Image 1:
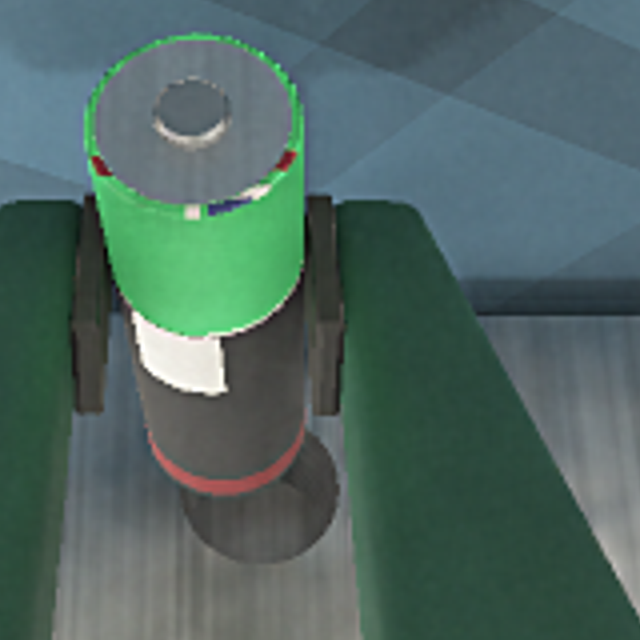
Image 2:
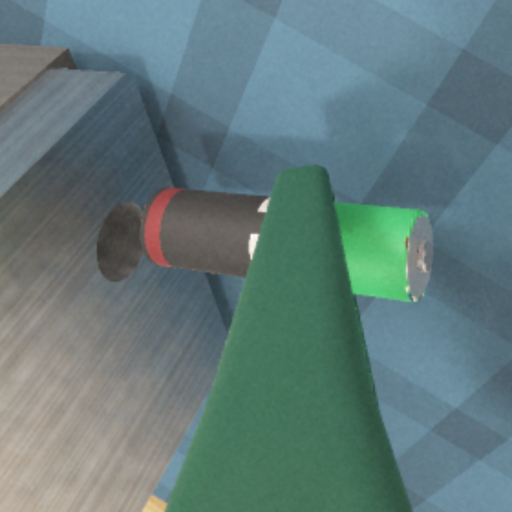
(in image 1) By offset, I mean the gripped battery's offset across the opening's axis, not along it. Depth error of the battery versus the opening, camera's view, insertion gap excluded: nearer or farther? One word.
farther
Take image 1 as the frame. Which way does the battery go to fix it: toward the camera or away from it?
Toward the camera, 2.5 mm.
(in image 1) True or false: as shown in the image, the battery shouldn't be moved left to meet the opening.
True
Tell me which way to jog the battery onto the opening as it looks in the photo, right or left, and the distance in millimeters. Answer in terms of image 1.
Right, 3.3 millimeters
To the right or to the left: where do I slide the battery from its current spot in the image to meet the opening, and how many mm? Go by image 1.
To the right, 3.3 mm
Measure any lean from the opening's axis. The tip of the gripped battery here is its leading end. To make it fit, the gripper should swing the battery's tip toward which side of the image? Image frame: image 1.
Left
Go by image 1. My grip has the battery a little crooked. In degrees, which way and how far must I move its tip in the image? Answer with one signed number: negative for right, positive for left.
3°
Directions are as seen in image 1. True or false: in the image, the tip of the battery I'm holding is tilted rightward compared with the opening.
True
